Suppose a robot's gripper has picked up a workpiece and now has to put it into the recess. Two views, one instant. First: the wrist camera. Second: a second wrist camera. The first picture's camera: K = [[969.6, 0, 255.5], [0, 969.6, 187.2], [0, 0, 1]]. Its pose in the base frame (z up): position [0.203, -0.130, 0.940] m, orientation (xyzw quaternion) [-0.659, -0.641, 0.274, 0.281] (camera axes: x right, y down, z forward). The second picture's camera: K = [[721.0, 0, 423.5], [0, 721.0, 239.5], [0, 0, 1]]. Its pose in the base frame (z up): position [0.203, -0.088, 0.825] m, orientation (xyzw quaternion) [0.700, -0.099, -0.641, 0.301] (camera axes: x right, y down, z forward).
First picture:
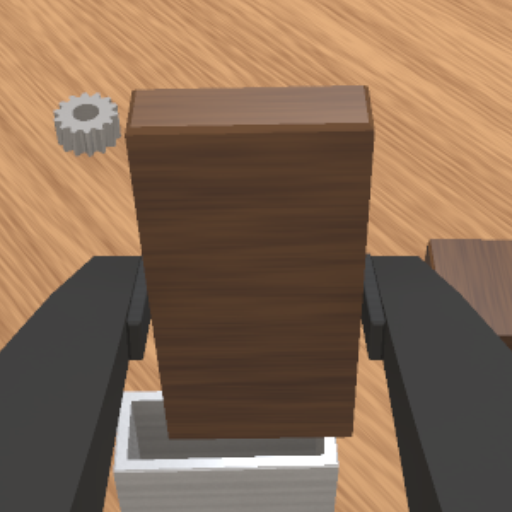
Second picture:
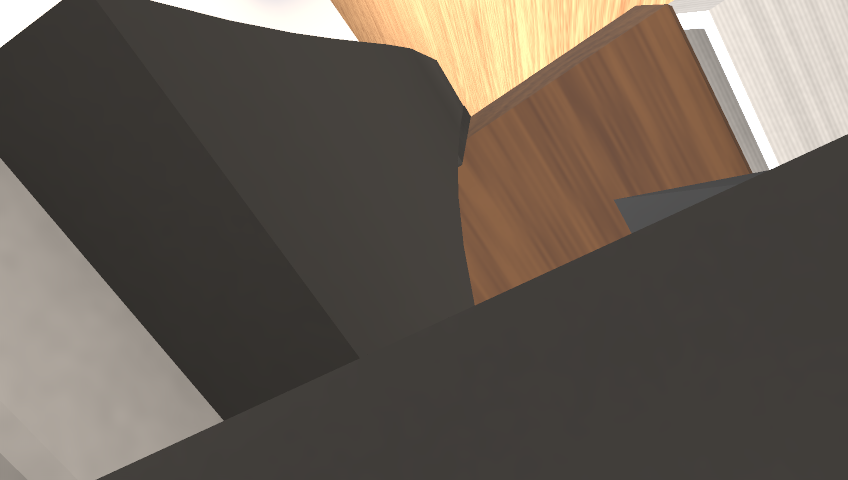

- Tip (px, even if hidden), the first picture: [260, 417]
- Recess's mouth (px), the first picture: [226, 427]
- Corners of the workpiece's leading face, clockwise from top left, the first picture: [176, 399], [344, 397], [347, 436], [173, 438]
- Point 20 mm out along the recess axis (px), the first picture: [223, 365]
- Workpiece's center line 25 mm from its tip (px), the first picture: [257, 334]
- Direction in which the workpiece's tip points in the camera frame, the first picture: [0.02, 0.75, 0.66]
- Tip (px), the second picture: [704, 101]
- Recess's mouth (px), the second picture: [730, 136]
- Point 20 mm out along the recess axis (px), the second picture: [623, 206]
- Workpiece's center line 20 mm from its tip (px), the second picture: [595, 173]
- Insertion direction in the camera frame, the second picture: [0.84, -0.55, 0.00]
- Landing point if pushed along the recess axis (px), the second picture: [708, 98]
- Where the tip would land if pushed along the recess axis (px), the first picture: [260, 419]

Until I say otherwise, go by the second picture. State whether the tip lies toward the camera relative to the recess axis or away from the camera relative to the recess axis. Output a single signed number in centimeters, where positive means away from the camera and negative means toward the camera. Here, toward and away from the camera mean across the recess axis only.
-0.11

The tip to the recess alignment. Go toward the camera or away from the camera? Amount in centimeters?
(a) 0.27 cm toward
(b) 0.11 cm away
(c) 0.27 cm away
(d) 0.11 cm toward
b

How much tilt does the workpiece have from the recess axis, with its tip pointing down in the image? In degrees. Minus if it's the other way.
0

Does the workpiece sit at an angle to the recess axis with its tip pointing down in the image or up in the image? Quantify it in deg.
0°

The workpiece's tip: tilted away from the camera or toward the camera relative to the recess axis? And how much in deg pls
2° toward

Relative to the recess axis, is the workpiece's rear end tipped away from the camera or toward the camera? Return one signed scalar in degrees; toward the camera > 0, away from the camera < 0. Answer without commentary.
-2

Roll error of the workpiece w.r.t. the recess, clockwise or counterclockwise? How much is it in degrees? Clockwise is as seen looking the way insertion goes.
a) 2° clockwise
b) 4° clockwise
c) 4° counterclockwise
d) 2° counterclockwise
a
